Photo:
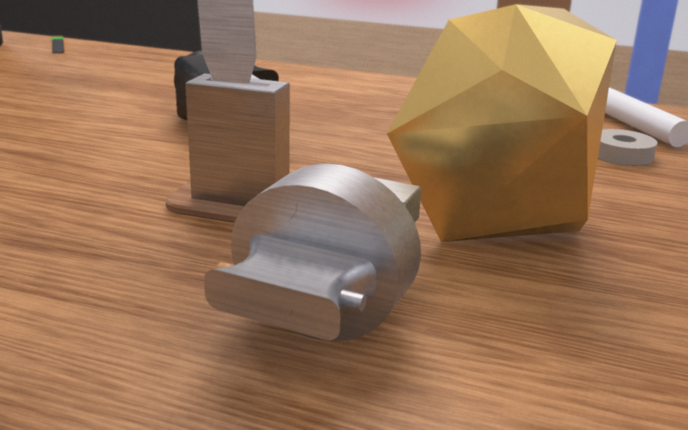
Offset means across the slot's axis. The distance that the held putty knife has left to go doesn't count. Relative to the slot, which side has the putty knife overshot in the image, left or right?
Left

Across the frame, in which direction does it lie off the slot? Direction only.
left

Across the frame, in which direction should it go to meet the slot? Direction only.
right

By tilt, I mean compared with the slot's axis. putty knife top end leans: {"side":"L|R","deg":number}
{"side":"L","deg":3}

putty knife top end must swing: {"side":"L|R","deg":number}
{"side":"R","deg":3}

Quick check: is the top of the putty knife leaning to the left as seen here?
Yes.

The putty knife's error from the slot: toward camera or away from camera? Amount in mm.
Toward camera, 8.7 mm.

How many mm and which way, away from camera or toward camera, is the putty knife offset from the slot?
8.7 mm toward the camera.

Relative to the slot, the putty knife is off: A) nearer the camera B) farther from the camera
A
